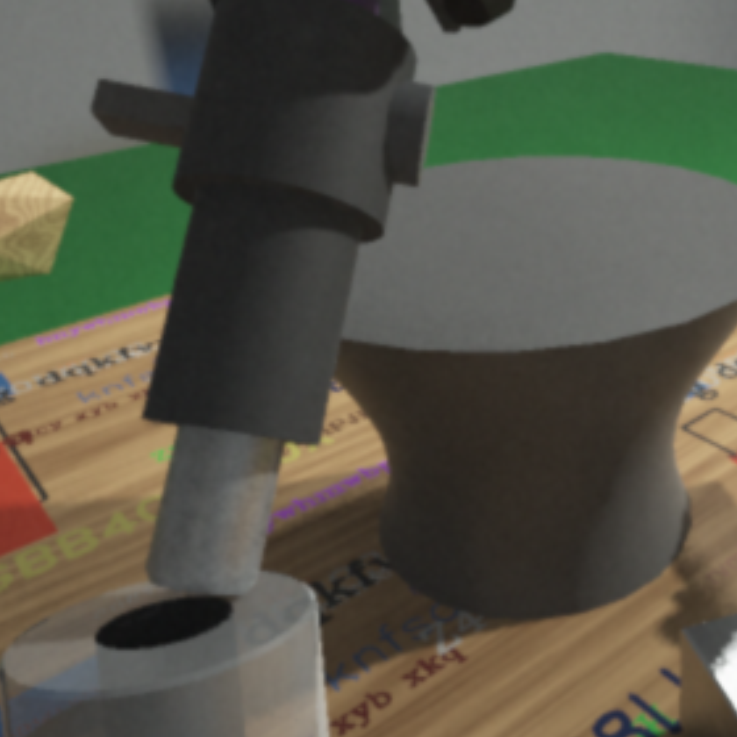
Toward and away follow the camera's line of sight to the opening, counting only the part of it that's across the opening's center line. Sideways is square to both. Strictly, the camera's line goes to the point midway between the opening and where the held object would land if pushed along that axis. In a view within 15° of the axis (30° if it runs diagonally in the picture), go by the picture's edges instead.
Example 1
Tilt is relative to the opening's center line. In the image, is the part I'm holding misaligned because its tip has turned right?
No
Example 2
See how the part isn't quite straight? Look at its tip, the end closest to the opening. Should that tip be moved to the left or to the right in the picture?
Right
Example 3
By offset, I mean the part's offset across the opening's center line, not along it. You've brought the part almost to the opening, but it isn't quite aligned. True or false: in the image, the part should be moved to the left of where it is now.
True
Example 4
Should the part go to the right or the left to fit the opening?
It should go to the left.
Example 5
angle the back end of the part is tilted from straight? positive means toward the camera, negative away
-10°
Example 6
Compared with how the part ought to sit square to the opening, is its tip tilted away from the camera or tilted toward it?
Toward it
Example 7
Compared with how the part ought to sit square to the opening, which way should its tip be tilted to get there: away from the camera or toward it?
Away from the camera
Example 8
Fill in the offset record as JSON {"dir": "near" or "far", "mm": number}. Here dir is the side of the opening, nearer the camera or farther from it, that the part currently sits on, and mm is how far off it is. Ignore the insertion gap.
{"dir": "far", "mm": 2.1}
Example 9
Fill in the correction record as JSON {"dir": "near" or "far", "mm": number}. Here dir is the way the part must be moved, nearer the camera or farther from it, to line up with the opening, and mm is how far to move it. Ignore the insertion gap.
{"dir": "near", "mm": 2.1}
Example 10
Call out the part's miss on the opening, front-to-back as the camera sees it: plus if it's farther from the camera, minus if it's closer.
+2.1 mm
